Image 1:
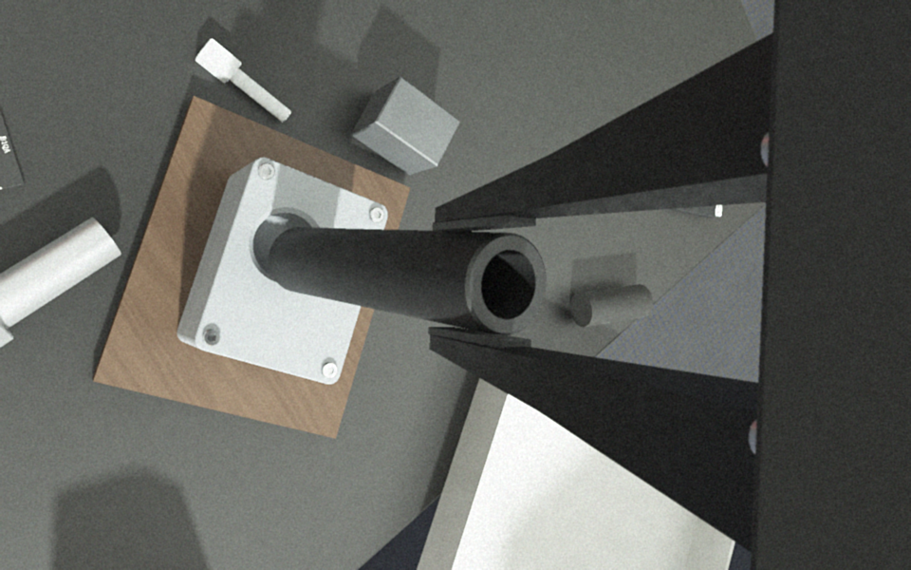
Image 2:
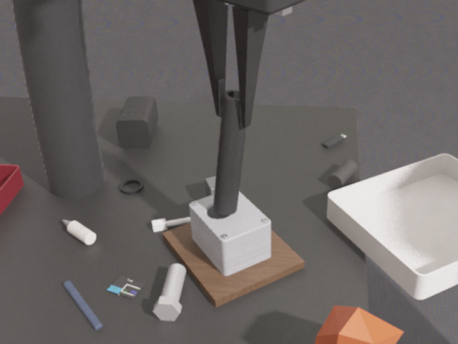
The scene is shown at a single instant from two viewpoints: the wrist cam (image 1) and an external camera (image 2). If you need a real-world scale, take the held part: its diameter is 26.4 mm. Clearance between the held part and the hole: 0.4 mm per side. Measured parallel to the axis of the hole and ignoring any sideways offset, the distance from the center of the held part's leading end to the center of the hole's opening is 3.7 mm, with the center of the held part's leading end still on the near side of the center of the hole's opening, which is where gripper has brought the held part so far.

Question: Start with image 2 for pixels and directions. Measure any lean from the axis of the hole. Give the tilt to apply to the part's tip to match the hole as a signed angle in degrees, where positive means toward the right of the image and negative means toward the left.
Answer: +8°

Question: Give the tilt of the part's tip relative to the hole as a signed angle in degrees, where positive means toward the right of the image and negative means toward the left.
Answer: -8°

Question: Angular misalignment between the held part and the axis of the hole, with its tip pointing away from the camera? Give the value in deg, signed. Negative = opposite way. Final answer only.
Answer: -1

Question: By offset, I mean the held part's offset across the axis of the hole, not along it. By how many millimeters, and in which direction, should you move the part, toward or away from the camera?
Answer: 1.3 mm away from the camera
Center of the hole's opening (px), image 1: (287, 245)
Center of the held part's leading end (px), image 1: (299, 259)
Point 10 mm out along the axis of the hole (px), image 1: (294, 244)
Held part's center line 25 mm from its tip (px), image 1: (326, 263)
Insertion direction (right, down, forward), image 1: [-0.47, 0.01, 0.88]
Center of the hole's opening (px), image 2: (218, 210)
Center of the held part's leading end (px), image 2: (225, 208)
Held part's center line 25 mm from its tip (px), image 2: (227, 188)
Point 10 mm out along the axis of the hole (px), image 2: (218, 203)
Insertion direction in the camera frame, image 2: [0.04, 0.84, 0.54]
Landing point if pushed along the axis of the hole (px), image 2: (225, 210)
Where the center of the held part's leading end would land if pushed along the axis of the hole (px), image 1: (297, 260)
